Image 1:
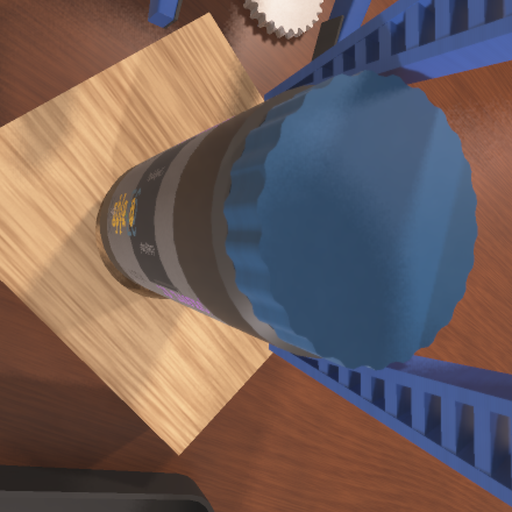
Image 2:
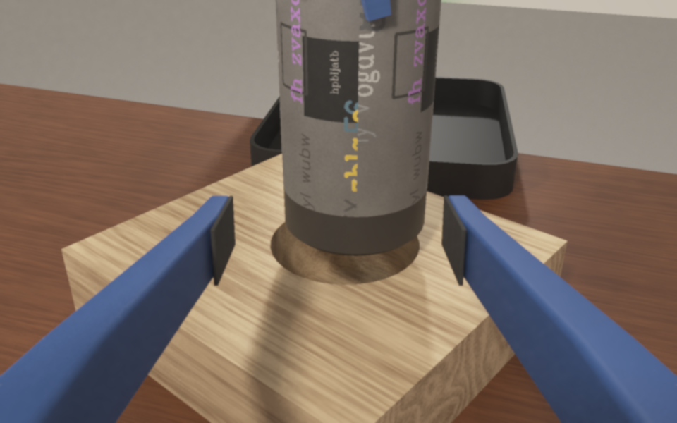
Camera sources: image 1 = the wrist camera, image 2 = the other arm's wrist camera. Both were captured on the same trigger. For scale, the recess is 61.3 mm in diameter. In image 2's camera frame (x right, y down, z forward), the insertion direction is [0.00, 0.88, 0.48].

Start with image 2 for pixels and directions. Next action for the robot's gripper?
Move the gripped jar 3.8 mm left and 2.0 mm to the far side. Then guide it straight in.
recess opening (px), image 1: (169, 230)
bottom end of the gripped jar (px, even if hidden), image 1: (169, 224)
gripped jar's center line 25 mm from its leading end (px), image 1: (189, 224)
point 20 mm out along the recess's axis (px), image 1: (184, 231)
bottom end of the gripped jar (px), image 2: (354, 220)
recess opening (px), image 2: (344, 241)
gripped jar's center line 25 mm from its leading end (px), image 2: (355, 164)
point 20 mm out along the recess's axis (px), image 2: (345, 198)
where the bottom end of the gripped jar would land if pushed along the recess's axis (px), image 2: (354, 244)
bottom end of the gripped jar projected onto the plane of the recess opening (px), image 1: (162, 224)
